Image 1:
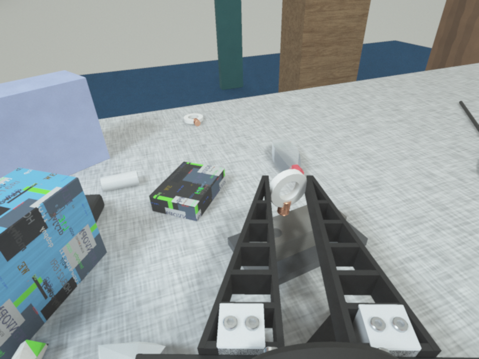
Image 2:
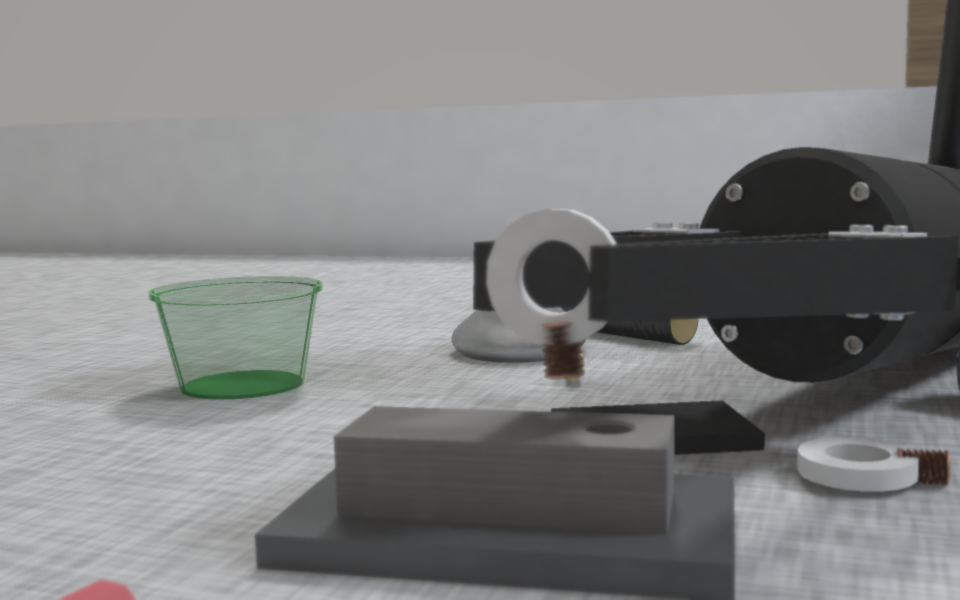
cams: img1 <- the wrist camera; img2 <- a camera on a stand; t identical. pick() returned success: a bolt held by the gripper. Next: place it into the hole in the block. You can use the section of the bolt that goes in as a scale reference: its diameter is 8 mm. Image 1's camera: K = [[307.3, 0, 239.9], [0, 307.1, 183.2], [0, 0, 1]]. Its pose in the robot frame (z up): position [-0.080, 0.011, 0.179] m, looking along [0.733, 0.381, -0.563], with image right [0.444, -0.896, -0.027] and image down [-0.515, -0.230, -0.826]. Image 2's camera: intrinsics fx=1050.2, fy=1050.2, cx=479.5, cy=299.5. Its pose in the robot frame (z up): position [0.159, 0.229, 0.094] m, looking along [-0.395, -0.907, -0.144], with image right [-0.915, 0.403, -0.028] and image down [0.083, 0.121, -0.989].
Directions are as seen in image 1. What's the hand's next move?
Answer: Swing the bolt's upper end 6° left, pivoting on its tip. Shift the bolt 4 mm left and 8 mm toward the camera. Then slide it straight in.
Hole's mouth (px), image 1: (275, 231)
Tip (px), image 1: (282, 212)
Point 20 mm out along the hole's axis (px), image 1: (276, 207)
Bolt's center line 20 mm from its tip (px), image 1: (288, 187)
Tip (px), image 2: (564, 376)
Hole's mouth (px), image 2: (608, 427)
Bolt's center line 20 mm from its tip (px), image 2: (554, 270)
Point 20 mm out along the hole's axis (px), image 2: (607, 324)
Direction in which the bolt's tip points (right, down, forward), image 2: [0.10, 0.99, 0.06]
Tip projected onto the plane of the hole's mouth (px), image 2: (565, 431)
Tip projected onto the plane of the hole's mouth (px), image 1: (282, 224)
